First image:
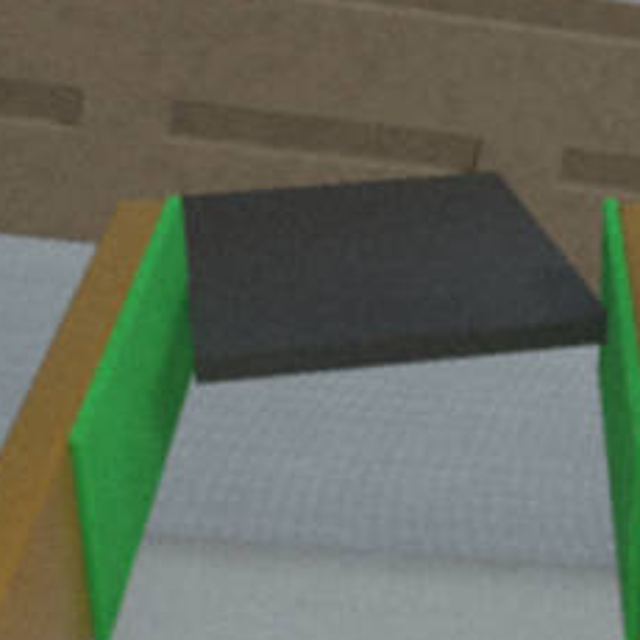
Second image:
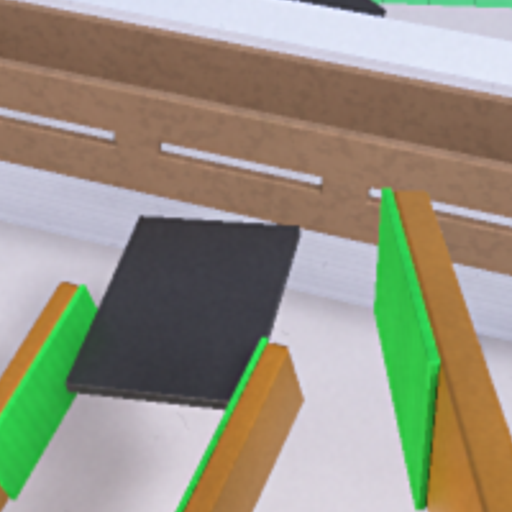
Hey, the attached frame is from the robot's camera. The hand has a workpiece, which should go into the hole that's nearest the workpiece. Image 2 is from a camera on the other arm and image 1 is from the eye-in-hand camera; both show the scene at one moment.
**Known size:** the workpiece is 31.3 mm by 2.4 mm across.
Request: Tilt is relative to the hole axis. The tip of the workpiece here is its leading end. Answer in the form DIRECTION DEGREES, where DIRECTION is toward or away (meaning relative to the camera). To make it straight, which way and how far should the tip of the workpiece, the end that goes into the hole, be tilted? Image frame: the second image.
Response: toward 7
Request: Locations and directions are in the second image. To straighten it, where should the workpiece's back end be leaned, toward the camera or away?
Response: It should be leaned away from the camera.
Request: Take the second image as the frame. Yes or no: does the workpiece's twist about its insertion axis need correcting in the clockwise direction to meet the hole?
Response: Yes
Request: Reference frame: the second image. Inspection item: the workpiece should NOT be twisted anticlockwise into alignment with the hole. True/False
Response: True
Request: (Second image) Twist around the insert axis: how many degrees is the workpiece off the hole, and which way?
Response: 11°, counterclockwise
